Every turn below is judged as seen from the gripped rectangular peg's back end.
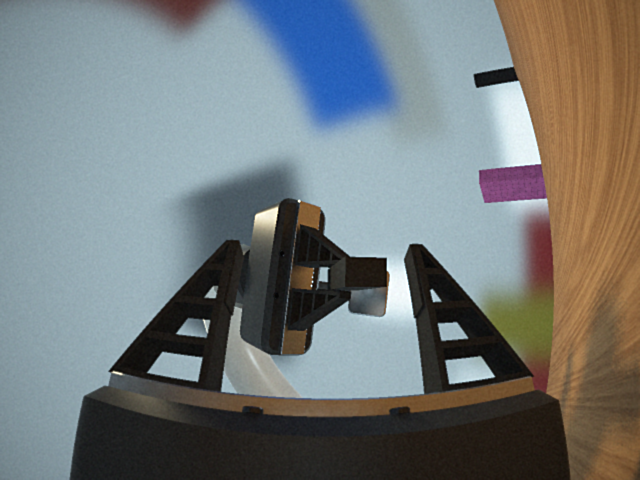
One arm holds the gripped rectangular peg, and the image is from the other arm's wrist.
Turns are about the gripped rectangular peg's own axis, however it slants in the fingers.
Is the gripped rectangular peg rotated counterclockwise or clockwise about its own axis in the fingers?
clockwise
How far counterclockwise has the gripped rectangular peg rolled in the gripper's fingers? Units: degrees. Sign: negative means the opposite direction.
-6
